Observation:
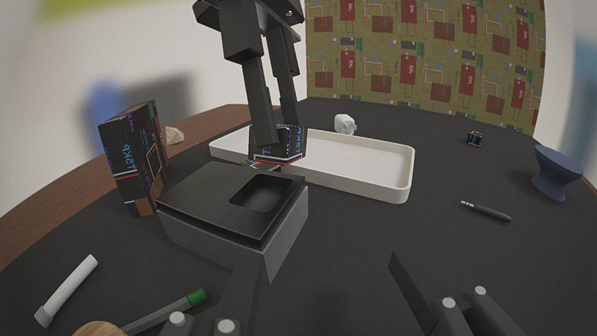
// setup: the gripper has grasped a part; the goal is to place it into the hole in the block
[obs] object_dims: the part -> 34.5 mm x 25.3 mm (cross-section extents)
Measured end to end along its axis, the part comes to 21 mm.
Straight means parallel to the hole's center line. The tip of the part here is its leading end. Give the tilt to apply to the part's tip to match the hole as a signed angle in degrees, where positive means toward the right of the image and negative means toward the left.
+8.0°

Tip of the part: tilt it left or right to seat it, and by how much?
Right by 8.0°

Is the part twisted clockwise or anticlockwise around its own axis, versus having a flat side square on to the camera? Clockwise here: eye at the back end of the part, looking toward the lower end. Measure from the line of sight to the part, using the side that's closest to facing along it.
clockwise

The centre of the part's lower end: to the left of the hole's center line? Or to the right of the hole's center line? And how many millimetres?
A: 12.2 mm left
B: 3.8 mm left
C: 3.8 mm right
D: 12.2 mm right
D

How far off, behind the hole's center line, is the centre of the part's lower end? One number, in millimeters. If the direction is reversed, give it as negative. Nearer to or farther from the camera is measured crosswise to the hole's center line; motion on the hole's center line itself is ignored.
12.2

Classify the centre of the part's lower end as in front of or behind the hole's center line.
behind

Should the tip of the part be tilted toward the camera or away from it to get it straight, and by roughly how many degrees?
Away from the camera, 12.7°

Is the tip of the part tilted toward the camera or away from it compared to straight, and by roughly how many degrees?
Toward the camera, 12.7°

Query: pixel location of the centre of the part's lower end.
[278, 158]

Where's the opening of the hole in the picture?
[262, 190]

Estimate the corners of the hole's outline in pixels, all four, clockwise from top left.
[226, 202], [257, 173], [294, 179], [268, 213]

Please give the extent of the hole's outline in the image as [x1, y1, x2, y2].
[226, 173, 294, 213]

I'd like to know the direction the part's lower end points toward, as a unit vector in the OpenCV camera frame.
[-0.08, 0.97, 0.23]

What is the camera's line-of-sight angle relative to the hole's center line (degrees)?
57.6°

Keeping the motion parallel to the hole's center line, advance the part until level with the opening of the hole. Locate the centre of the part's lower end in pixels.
[280, 178]

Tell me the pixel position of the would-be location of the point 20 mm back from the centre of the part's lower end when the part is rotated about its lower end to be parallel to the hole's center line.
[276, 127]

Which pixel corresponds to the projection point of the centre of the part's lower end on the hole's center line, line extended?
[259, 169]
